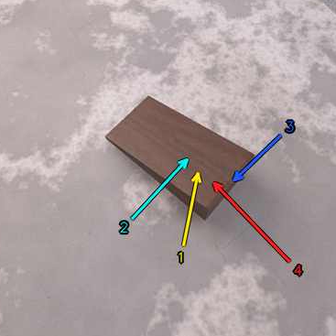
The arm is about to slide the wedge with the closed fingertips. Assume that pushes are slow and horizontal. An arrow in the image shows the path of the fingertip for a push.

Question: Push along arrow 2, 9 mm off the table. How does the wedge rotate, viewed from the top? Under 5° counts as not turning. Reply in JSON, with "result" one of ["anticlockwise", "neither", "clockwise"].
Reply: {"result": "neither"}
